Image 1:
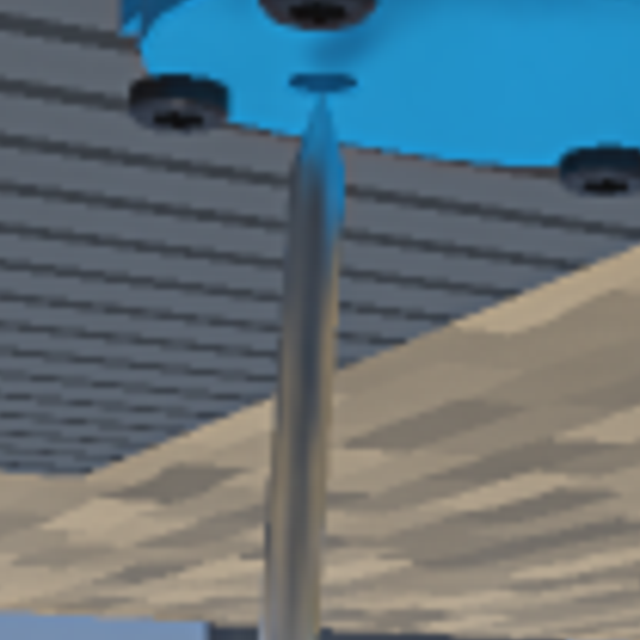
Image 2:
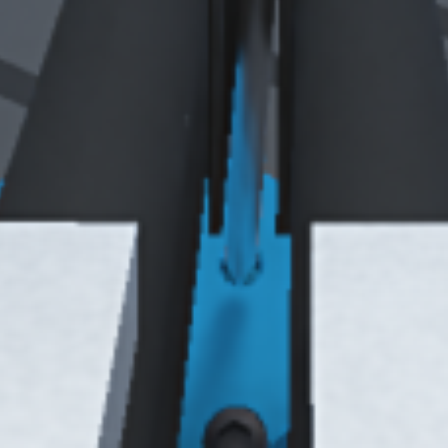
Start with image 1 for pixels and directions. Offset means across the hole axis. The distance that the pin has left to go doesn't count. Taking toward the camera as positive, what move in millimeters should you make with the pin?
-3 mm
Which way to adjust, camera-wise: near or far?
Far.
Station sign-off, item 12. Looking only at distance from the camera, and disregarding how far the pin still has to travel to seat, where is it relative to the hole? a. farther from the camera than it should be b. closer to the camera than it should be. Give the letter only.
b
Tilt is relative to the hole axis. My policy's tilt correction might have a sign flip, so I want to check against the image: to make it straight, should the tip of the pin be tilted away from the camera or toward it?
The tip should be tilted away from the camera.
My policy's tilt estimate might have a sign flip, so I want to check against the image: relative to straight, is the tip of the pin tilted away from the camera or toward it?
The tip is tilted toward the camera.
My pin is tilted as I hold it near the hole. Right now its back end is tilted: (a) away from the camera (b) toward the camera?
a
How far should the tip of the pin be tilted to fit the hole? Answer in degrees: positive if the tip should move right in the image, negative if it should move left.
-3°
